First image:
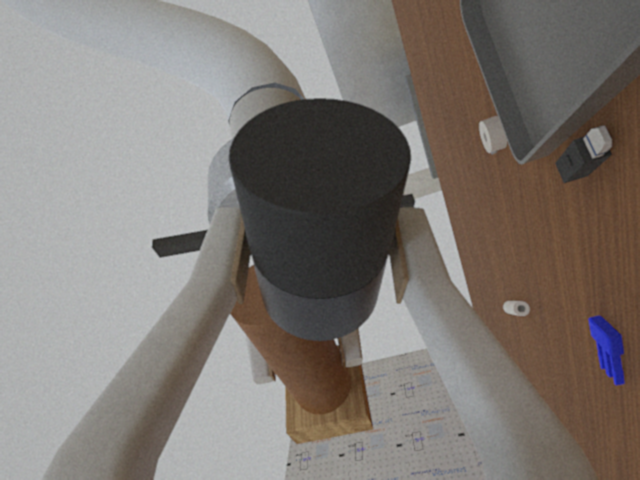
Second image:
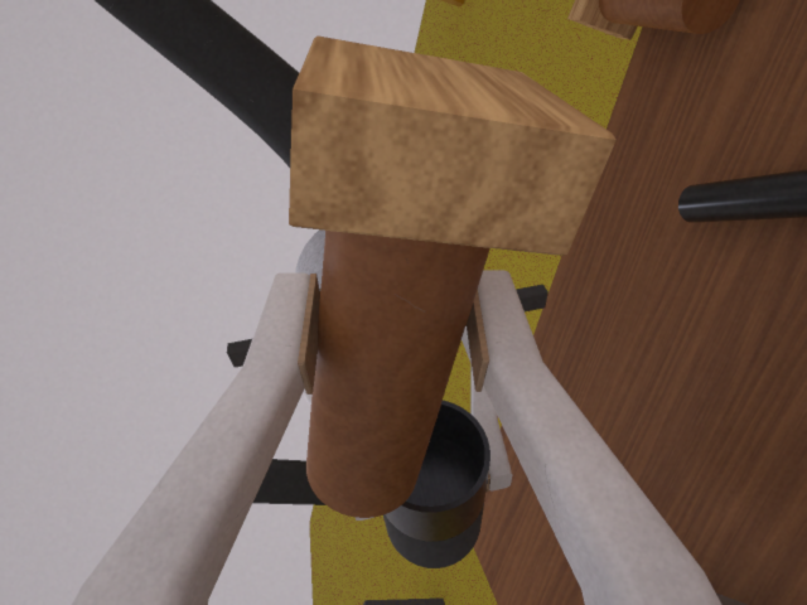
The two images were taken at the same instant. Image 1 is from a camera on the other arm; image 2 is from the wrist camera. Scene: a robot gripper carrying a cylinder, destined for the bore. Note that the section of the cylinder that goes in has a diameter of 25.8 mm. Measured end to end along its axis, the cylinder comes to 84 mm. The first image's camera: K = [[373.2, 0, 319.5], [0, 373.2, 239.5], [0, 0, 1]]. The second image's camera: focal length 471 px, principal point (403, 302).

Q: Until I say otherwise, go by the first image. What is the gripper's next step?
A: Tilt the cylinder's tail end 14 degrees left and 10 degrees away from the camera, pivoting on its leading end. Shift the cylinder 16 mm right and 9 mm toward the camera. Then push it straight in.
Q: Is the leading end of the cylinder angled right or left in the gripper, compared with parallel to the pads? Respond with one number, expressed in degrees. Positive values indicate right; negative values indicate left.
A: -10
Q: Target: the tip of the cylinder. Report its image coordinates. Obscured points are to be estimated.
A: (265, 289)
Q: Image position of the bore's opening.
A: (319, 285)
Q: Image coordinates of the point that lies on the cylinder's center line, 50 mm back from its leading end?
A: (310, 364)
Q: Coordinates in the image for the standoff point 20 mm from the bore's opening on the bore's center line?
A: (319, 318)
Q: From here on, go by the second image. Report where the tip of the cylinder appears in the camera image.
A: (362, 464)
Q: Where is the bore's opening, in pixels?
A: (429, 450)
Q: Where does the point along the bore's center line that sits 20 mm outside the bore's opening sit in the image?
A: (426, 410)
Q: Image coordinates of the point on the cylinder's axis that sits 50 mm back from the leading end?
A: (397, 288)
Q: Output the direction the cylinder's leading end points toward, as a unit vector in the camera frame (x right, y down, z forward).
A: [-0.17, 0.80, 0.57]
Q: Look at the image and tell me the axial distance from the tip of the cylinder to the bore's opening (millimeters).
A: 13 mm
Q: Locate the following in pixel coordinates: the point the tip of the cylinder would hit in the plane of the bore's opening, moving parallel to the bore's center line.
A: (369, 487)
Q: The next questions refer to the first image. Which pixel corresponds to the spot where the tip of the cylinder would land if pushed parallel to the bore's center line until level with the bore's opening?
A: (260, 265)
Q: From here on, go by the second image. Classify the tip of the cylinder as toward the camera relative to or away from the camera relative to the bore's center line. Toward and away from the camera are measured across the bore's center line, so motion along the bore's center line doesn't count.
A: toward
